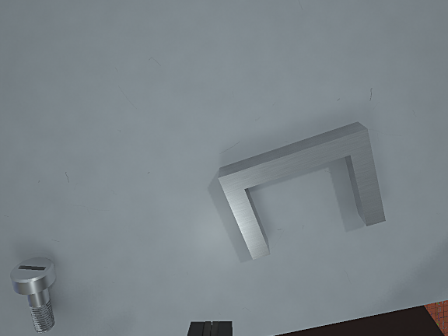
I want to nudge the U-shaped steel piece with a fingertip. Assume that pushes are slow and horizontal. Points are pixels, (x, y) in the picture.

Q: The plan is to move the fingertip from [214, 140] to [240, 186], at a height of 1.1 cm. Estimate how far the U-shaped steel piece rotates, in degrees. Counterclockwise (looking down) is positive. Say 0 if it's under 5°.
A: 16
